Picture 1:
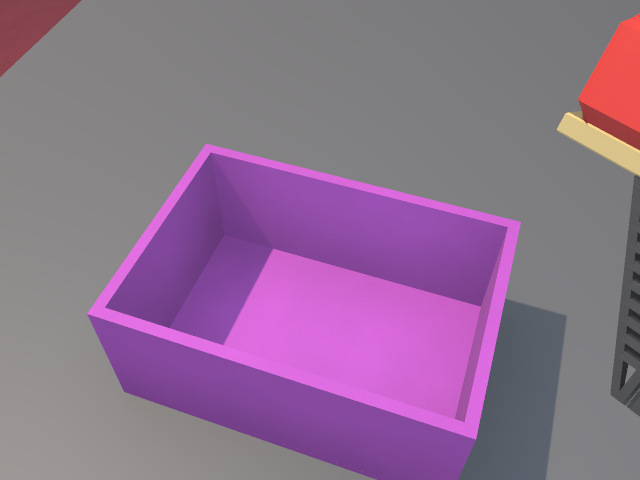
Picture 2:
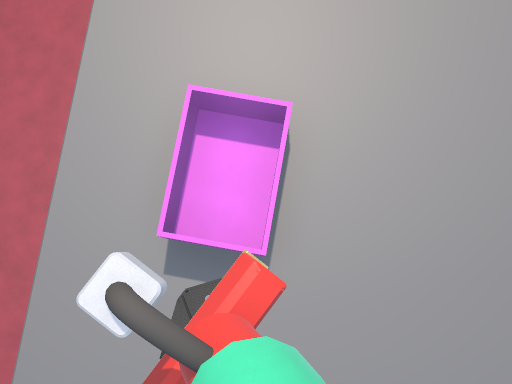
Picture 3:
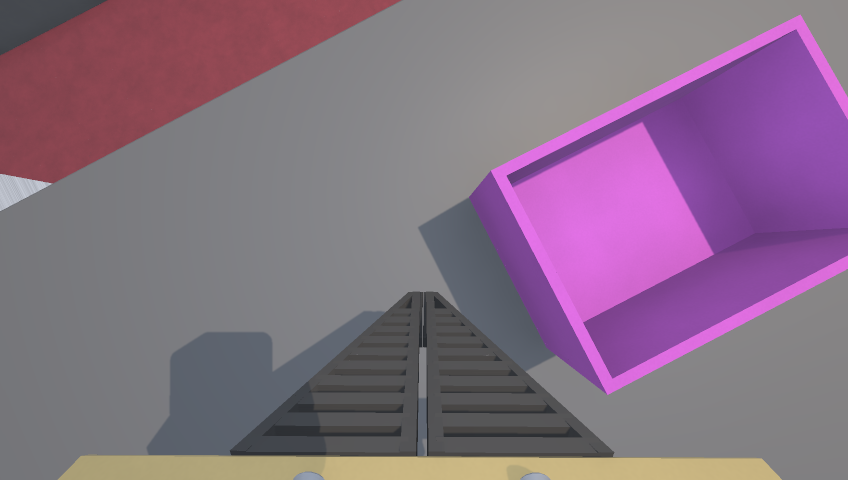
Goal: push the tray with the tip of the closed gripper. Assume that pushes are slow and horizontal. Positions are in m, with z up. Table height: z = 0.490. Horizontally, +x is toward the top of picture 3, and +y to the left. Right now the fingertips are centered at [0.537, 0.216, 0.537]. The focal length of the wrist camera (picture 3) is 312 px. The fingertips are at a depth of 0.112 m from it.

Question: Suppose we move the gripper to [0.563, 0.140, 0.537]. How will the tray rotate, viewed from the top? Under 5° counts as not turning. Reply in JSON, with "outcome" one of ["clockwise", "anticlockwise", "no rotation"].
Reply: {"outcome": "no rotation"}

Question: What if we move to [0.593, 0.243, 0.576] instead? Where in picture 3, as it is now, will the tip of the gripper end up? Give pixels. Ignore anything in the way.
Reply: [310, 84]

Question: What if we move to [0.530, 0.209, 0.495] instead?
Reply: [437, 297]

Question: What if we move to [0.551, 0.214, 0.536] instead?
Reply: [427, 256]

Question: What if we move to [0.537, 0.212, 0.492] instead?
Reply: [430, 283]
